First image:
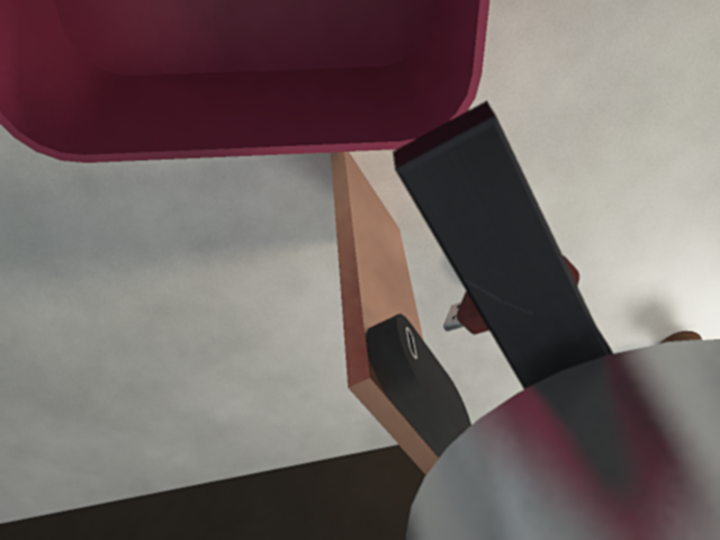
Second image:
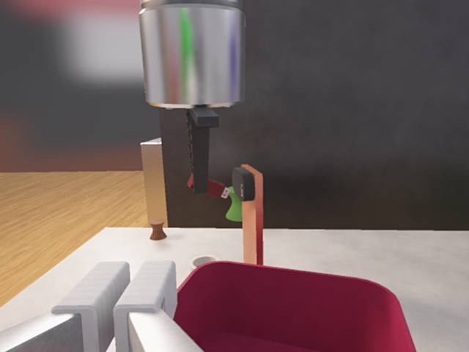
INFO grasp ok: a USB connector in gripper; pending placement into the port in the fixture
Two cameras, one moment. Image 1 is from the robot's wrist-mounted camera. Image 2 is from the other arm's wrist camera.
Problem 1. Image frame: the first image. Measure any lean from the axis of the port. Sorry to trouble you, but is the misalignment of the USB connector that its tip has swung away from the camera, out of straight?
Yes
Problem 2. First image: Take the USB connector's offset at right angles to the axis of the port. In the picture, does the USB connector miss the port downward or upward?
It misses upward in the picture.
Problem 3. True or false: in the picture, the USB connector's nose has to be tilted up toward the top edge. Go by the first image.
False
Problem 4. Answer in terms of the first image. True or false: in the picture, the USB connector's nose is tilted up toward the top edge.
True
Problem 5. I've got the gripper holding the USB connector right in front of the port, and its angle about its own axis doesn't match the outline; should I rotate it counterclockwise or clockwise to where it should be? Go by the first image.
Rotate it 8° counterclockwise.
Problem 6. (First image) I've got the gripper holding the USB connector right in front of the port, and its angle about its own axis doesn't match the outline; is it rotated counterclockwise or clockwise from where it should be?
It's rotated 8° clockwise from where it should be.
